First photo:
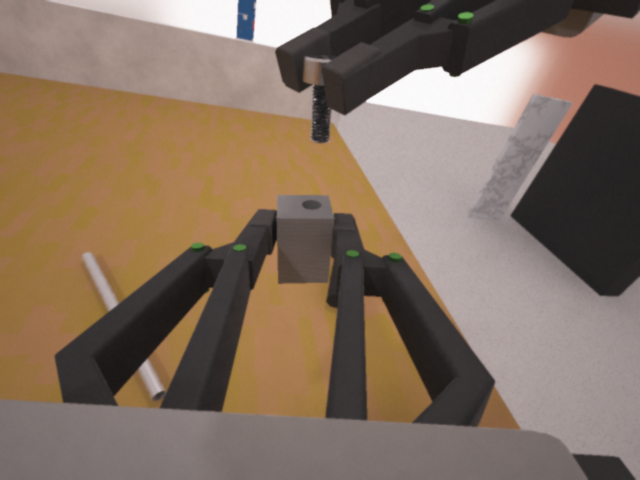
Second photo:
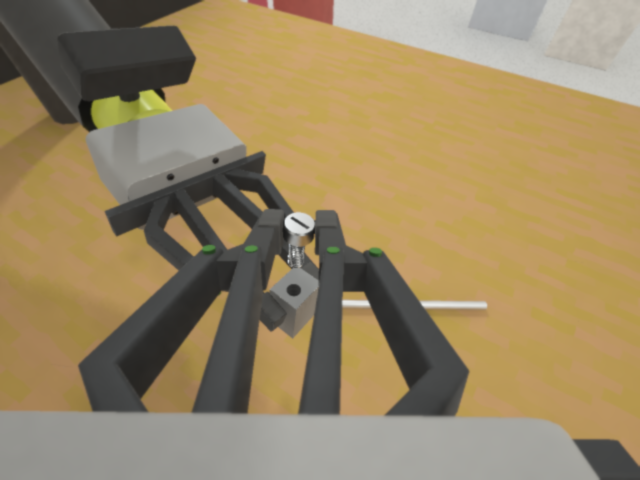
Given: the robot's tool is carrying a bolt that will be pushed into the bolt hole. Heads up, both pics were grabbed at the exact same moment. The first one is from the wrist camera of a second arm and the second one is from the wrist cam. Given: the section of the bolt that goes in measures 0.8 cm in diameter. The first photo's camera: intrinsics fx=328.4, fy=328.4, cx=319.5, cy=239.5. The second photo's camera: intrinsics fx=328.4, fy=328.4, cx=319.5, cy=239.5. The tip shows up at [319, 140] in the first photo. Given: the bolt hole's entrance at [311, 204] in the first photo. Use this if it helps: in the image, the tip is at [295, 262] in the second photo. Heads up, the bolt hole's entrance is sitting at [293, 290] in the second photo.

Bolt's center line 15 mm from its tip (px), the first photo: [322, 100]
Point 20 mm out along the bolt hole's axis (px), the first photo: [313, 162]
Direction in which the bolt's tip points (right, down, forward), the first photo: [-0.06, 0.82, 0.58]
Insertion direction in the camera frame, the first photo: [-0.06, 0.82, 0.58]
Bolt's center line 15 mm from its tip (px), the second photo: [297, 243]
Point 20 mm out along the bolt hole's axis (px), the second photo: [296, 269]
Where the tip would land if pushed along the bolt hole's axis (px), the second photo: [292, 293]
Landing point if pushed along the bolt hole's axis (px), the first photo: [316, 203]
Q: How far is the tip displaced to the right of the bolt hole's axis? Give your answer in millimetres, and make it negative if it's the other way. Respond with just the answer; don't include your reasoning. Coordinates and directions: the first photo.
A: 2.1
